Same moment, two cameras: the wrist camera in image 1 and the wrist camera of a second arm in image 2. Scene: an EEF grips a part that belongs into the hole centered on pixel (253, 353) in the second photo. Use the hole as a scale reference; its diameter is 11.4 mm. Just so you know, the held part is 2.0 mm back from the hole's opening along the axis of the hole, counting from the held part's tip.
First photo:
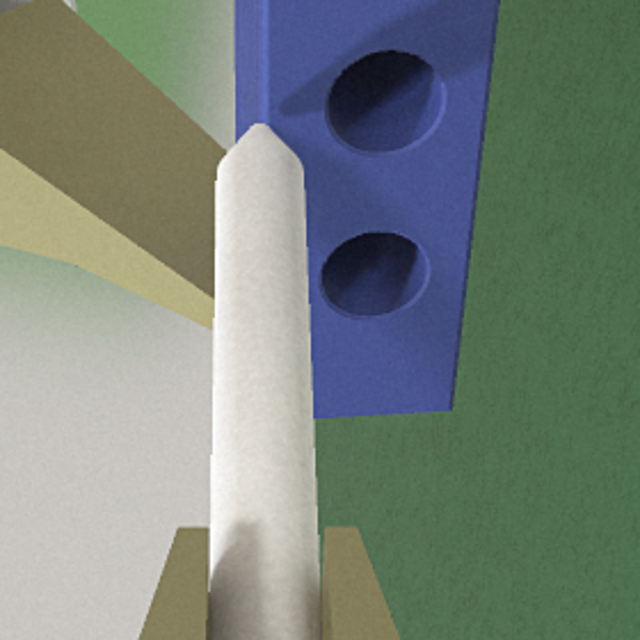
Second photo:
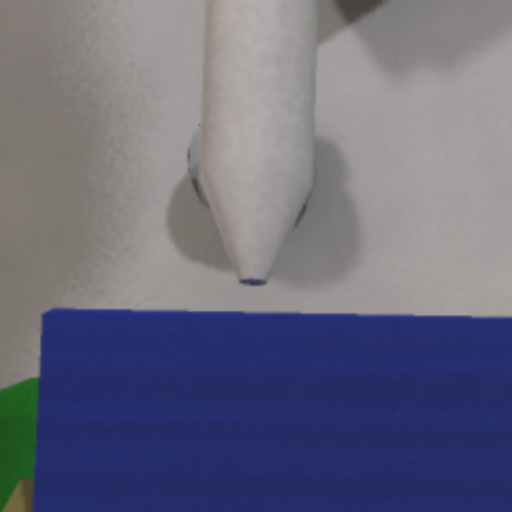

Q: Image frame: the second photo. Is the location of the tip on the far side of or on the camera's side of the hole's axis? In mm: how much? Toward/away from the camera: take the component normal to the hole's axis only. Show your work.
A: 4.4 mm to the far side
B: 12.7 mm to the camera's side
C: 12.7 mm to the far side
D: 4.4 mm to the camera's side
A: The second photo: tip at [252, 282], hole at [253, 353]
The first photo: tip at [259, 132], hole at [385, 105]
Let g be the gap along the axis, d the offset away from the second photo's camera, and s the offset to the right in the second photo
s ≈ -0.2 mm
In the second photo it looks 5.2 mm out along the axis: 0.97 g - 0.26 d = 5.2
In the first photo it looks -12.5 mm across the axis (right is positive): 0.99 d - 0.15 s = -12.5
Solving: g = 2.0 mm, d = -12.7 mm
Answer: B

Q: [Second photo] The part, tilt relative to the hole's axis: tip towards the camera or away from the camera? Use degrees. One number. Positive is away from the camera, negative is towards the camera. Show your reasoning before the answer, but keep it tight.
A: Tip at [252, 282]
10 mm back along its center line: [257, 148]
If it were straight, that would be at [257, 152]
The difference has a component of 3.7 px towards the camera
At about 5.25 px/mm, that's 3.7 / 5.25 = 0.7 mm
Its tail end leans asin(0.7 / 10) = 4° that way, so its tip points away from the camera
Answer: 4
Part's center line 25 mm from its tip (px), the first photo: [261, 294]
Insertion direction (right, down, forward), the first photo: [-0.05, -0.76, 0.65]
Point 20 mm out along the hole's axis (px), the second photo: [260, 118]
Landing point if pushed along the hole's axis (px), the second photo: [252, 308]
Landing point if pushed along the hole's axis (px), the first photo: [258, 120]

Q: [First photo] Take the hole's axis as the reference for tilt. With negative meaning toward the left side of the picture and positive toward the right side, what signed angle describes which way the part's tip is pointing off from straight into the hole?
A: +4°
